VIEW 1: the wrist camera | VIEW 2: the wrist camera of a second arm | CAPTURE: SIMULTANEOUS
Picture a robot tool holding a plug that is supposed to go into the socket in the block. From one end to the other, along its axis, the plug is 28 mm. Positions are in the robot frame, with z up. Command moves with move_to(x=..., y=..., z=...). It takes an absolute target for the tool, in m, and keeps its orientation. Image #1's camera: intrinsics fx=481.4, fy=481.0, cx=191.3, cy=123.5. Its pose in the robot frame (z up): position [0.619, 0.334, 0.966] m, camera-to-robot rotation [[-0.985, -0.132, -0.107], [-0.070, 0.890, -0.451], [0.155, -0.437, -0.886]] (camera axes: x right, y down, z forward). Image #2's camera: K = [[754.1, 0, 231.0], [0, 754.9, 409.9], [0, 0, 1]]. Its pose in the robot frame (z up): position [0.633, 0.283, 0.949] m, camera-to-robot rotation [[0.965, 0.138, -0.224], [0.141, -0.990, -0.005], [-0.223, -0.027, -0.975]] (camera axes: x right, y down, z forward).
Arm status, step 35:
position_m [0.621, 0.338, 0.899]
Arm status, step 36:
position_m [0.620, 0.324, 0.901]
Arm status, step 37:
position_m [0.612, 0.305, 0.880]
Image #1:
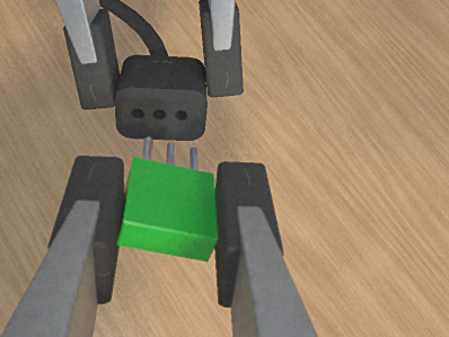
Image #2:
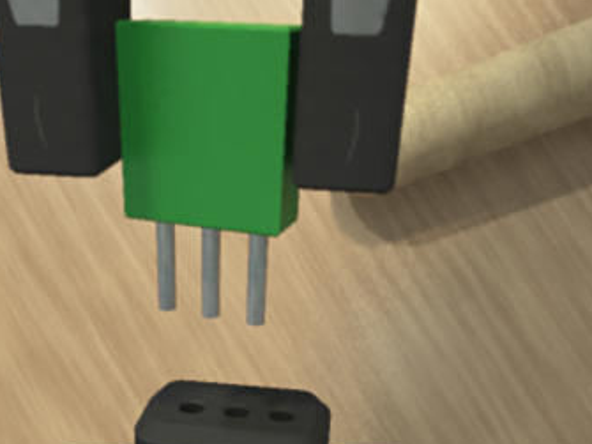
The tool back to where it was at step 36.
move_to(x=0.620, y=0.324, z=0.901)
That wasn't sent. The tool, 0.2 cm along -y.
move_to(x=0.612, y=0.303, z=0.880)
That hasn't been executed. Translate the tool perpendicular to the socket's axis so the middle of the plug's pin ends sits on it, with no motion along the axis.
move_to(x=0.615, y=0.305, z=0.880)
